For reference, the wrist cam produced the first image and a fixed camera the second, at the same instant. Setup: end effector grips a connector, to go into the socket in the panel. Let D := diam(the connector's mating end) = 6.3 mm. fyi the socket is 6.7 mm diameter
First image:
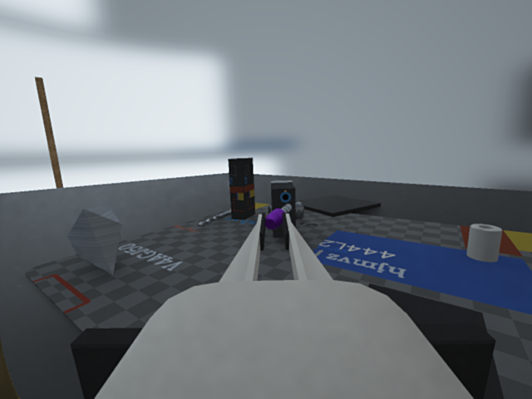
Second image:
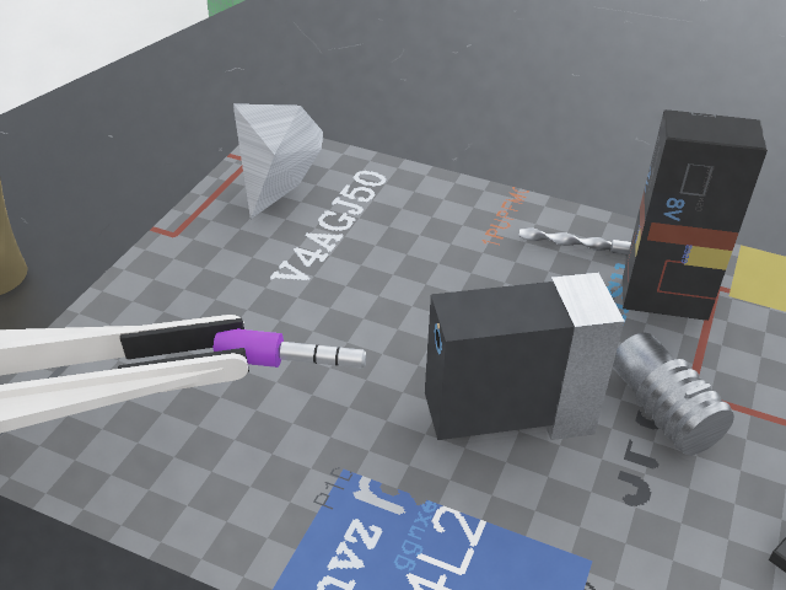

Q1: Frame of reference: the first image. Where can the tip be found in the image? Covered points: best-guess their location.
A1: (288, 207)
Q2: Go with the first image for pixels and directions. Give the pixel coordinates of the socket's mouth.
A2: (285, 197)
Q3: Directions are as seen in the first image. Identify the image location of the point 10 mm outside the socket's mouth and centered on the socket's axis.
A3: (286, 199)
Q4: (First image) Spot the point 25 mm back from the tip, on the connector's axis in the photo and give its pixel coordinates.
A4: (280, 214)
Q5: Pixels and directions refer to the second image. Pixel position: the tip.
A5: (365, 359)
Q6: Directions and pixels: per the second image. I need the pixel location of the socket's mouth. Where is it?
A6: (437, 339)
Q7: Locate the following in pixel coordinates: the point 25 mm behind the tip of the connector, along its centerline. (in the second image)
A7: (293, 351)
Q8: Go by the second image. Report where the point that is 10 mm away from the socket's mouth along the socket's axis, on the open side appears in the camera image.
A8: (409, 342)
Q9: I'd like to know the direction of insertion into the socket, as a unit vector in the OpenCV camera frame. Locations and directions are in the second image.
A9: [0.98, -0.10, 0.15]
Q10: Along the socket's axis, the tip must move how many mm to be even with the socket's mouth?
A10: 25.2 mm
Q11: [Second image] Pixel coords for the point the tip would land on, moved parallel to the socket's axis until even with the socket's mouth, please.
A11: (437, 350)
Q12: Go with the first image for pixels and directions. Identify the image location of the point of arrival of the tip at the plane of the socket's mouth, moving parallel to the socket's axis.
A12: (286, 201)
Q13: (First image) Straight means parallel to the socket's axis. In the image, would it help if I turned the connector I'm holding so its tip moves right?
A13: No
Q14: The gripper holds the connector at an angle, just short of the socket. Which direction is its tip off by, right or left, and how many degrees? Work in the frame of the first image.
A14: Right, 18 degrees
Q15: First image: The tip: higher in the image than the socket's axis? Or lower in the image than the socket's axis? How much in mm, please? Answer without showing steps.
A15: Lower, 4.5 mm
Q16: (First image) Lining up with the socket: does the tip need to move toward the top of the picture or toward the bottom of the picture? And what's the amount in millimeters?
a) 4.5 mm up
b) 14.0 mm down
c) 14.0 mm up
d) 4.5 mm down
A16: a
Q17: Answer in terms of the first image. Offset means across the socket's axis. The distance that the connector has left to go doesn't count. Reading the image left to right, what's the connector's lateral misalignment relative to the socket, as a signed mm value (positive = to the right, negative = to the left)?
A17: +1.3 mm
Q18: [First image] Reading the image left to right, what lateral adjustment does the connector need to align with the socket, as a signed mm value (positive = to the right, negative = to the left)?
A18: -1.3 mm
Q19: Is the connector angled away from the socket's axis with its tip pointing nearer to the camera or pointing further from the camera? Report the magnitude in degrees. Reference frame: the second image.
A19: Nearer, 13°
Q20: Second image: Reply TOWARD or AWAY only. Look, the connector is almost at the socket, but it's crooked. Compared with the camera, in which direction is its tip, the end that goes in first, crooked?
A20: TOWARD
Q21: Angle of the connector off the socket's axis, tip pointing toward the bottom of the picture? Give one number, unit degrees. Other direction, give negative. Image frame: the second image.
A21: 12
